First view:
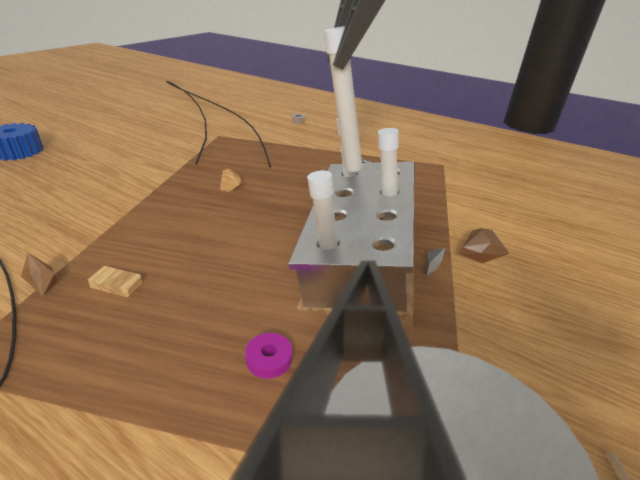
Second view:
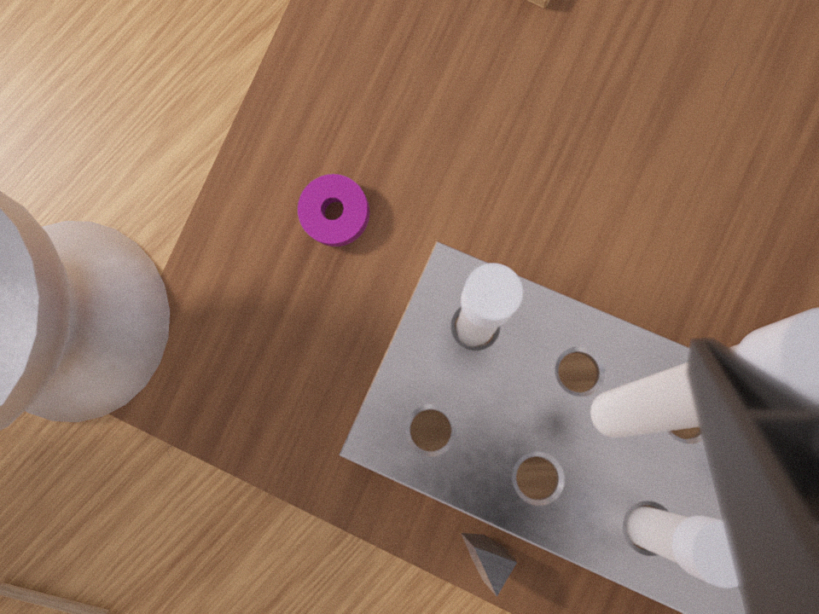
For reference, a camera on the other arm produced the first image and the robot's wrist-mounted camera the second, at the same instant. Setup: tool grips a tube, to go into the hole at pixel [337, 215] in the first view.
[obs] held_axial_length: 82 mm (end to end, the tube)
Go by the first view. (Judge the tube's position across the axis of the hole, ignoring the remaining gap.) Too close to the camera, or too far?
Too far.
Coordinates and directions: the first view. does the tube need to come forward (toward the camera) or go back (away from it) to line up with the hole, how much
forward, 3 mm
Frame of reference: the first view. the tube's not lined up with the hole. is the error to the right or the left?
to the right
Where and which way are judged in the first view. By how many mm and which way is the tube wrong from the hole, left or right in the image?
14 mm right
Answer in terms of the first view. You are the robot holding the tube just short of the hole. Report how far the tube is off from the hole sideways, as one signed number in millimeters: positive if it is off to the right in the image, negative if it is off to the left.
+14 mm
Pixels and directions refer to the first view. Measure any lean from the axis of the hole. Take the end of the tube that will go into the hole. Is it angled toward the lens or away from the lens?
Toward the lens
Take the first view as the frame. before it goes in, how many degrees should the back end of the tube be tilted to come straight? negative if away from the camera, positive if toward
+1.9°
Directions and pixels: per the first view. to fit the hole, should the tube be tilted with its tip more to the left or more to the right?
left
